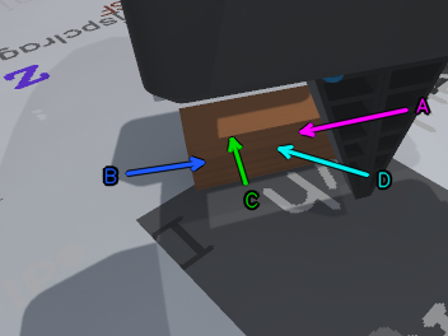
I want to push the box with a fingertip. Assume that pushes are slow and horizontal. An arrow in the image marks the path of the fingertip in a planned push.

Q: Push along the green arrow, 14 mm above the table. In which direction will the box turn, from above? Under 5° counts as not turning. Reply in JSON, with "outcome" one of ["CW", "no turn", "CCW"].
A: {"outcome": "CW"}
